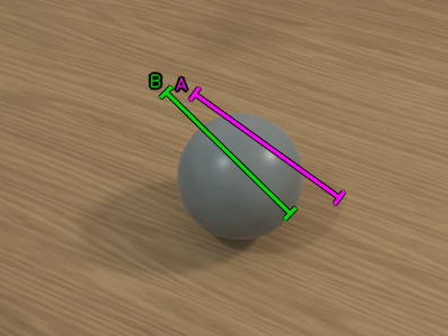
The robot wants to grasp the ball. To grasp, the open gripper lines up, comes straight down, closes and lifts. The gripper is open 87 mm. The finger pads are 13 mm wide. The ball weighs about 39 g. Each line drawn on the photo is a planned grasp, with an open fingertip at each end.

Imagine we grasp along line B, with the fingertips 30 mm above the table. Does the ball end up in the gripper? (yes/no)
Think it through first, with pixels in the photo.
Open fingertips: (166, 92) and (290, 213)
Way in: clear.
The fingers overlap it by 20 mm from their tips.
Width at the pads: 48 mm
Once gripped, the pads press on it about 10° from head-on.
Weight: about 39 g
Center of mass: (240, 177), 1 mm horizontally from the middle of where it's gripped
The pads can hold that.
Answer: yes
